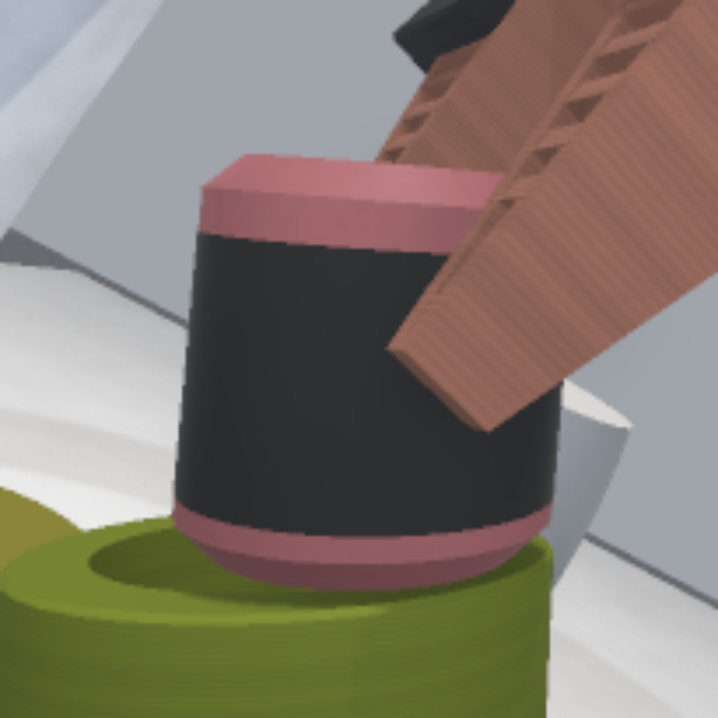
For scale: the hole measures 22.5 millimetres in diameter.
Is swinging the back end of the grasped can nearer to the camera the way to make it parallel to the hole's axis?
no
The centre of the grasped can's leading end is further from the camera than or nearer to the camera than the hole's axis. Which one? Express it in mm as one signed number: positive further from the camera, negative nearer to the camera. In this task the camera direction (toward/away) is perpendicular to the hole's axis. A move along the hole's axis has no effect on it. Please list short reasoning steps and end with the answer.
Leading end at (367, 543), hole at (297, 548)
Gap along the axis ≈ 0.9 mm
Pushed straight in, it lands at (366, 558)
Its miss has a component of 13.4 px nearer to the camera
Scale that way ≈ 3.52 px/mm
Offset = 13.4 / 3.52 = 3.8 mm
Final answer: -3.8
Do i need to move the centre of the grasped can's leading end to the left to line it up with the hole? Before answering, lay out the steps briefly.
Leading end at (367, 543), hole at (297, 548)
Gap along the axis ≈ 0.9 mm
Pushed straight in, it lands at (366, 558)
Its miss has a component of 70.4 px to the right
Scale that way ≈ 17.51 px/mm
Offset = 70.4 / 17.51 = 4.0 mm
Final answer: yes
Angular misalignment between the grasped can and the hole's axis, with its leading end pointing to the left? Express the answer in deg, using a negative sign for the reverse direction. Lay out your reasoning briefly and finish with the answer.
Leading end at (367, 543)
20 mm back along its center line: (396, 208)
If it were straight, that would be at (387, 208)
The difference has a component of 8.5 px to the right
At about 17.2 px/mm, that's 8.5 / 17.2 = 0.5 mm
Its back end leans asin(0.5 / 20) = 1° that way, so its leading end points to the left
Final answer: 1
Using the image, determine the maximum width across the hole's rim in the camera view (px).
394 px
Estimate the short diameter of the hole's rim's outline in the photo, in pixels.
77 px
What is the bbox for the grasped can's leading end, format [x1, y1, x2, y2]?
[208, 506, 514, 590]
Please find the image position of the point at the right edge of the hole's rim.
(483, 541)
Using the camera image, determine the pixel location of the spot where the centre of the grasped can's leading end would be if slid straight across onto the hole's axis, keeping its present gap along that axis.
(297, 533)
